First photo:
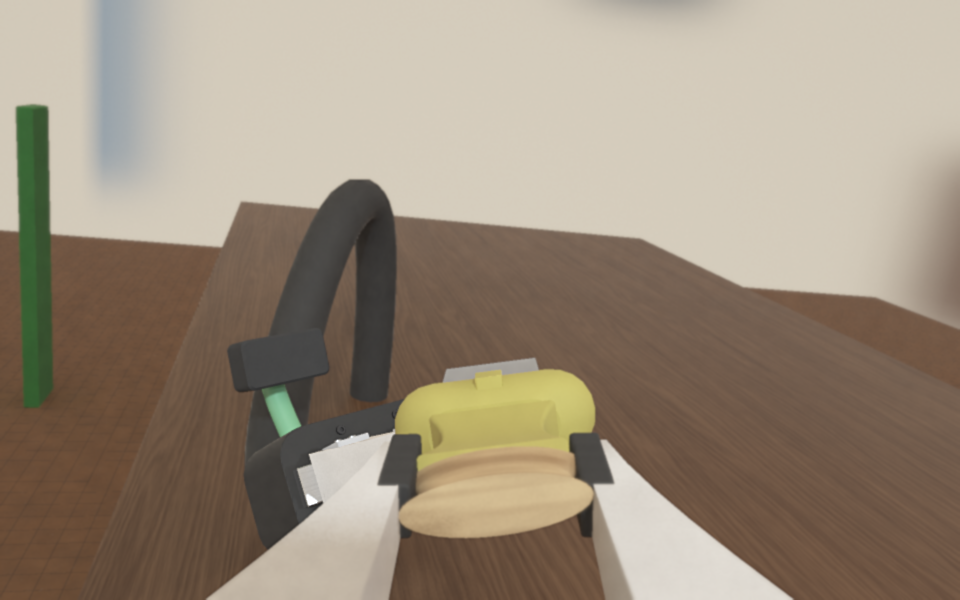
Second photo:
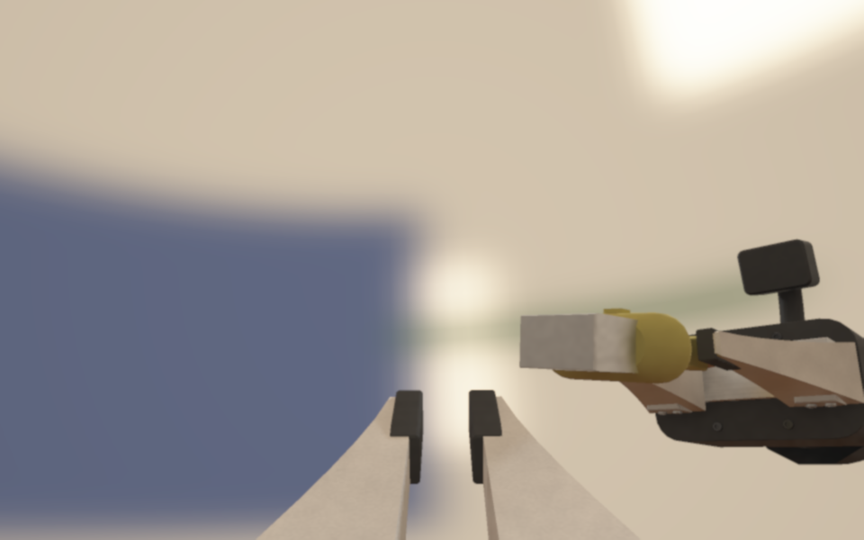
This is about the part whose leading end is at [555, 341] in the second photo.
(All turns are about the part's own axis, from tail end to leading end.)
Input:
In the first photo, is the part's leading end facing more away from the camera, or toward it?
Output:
away

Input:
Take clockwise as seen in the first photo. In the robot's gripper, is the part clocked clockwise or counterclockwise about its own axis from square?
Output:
counterclockwise

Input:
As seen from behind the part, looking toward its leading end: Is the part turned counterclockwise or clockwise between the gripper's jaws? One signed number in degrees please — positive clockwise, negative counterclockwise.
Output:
-7
